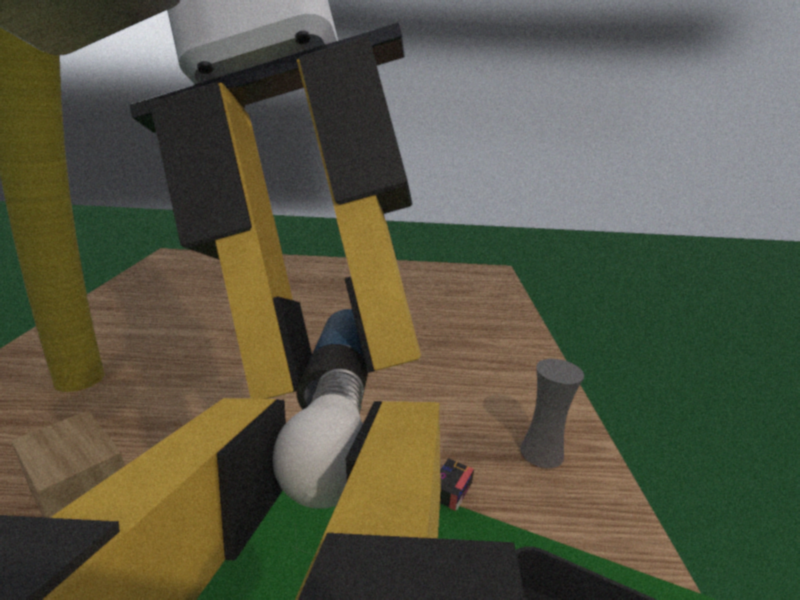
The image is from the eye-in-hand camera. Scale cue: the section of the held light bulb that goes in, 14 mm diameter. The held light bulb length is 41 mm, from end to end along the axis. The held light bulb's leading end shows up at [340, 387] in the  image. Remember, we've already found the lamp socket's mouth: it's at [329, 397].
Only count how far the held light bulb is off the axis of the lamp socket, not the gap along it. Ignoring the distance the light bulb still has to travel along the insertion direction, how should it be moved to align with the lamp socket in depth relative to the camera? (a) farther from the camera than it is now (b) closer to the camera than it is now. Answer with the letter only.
a

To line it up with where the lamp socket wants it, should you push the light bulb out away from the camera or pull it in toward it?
Push out

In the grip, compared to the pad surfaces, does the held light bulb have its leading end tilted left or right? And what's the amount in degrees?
5° left

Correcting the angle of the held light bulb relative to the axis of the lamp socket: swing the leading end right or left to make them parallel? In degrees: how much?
1° right

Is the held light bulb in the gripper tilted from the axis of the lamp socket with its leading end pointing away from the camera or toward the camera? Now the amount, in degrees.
4° away

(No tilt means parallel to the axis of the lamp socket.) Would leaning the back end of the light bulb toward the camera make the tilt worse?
Yes
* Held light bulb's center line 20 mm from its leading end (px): [329, 430]
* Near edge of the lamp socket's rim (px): [335, 378]
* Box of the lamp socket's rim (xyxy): [304, 377, 353, 417]
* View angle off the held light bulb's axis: 34°
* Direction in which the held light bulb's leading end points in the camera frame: [0.02, -0.38, 0.93]

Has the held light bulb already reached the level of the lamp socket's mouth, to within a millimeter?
Yes
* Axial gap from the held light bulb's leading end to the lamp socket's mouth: 1 mm
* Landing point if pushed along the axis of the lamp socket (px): [341, 386]
